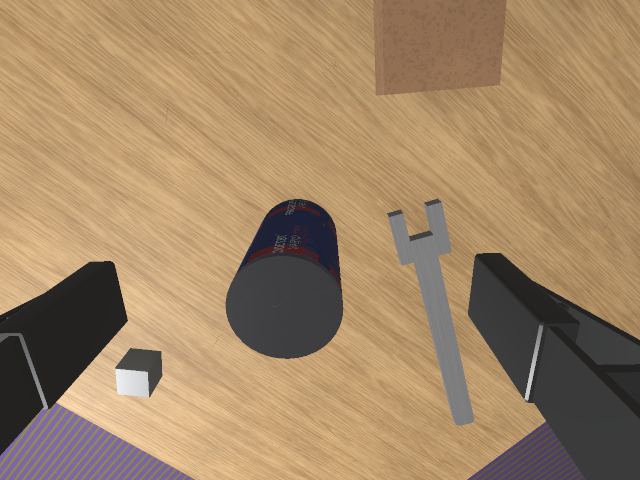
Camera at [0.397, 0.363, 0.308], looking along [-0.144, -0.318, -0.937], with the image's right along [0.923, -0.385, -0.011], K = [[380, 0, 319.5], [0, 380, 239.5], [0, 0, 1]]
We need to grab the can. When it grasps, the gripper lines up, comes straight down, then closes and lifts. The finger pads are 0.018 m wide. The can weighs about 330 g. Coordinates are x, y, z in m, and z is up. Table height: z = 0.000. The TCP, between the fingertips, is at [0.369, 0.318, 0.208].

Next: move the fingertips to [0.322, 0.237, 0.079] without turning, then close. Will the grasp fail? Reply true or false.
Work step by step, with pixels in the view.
Open fingertips: [219, 321] and [366, 319]
Their height above the table: 0.079 m
Way in: clear.
The fingers overlap it by 0.043 m from their tips.
They meet a corner or a slope.
That's too steep for friction to hold.
Answer: true

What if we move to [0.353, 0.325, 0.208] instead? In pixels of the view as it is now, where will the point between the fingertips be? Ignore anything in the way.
[235, 287]

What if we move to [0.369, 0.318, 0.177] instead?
[300, 250]

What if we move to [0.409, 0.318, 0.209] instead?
[424, 243]

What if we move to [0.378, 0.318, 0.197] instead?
[322, 263]
